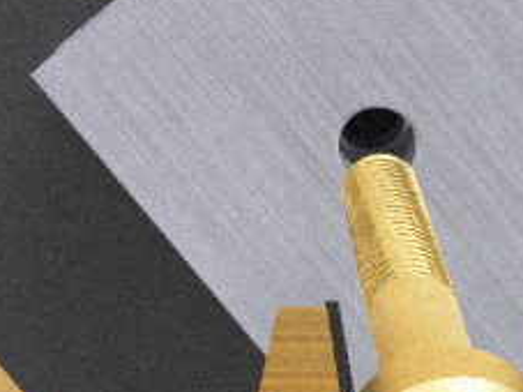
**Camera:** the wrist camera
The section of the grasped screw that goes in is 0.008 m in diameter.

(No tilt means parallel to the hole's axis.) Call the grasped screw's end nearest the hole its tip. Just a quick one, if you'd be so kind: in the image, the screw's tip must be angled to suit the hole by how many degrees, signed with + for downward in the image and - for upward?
+9°
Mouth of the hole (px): [377, 146]
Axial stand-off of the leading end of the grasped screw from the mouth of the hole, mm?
Hard to tell when looking along the axis: about 10 to 29 mm. A look from the side would help.
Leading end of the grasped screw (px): [379, 188]
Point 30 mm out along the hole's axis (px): [395, 213]
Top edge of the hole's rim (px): [378, 108]
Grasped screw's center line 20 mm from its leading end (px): [402, 274]
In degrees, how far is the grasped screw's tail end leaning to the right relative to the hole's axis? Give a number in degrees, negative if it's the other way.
3
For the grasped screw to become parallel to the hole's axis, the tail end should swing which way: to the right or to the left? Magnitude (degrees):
Left, 3°
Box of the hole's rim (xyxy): [338, 108, 416, 184]
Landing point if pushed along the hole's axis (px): [370, 150]
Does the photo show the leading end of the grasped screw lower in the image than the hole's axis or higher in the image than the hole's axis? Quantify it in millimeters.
Lower, 0.5 mm
